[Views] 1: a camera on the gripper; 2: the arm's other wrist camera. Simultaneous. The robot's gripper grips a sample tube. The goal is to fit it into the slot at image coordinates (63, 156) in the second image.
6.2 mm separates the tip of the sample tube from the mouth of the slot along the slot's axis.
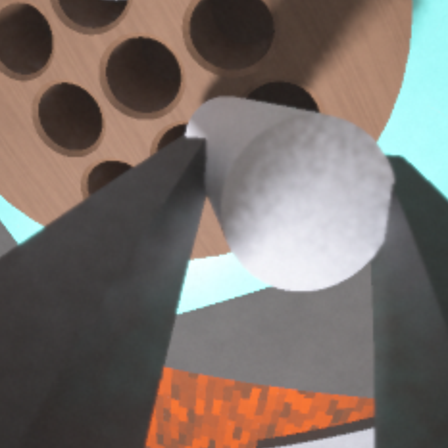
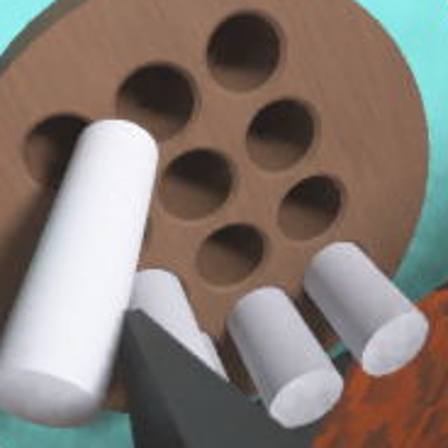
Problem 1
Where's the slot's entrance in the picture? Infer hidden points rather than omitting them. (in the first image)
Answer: (279, 122)
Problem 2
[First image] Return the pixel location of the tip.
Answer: (226, 136)
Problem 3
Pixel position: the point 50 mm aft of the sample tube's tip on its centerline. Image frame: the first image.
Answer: (255, 160)
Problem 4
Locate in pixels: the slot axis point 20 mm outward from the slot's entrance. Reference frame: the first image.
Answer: (275, 147)
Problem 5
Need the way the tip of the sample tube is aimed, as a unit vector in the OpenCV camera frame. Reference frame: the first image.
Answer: [-0.20, -0.17, 0.96]
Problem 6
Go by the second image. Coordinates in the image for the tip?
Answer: (117, 151)
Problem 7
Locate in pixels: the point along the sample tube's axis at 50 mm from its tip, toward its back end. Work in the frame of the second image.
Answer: (85, 263)
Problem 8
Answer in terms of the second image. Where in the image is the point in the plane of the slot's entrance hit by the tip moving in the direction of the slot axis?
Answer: (114, 144)
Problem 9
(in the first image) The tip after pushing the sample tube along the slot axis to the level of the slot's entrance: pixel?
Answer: (229, 129)
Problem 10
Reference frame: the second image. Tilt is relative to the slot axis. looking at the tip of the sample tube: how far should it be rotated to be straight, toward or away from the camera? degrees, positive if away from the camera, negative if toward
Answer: +13°
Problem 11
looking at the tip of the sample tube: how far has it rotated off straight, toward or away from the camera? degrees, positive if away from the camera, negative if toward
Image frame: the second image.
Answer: -13°
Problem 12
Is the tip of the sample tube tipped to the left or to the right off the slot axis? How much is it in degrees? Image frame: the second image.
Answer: Right, 21 deg
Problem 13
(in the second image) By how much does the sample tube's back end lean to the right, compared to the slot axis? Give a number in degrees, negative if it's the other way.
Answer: -21
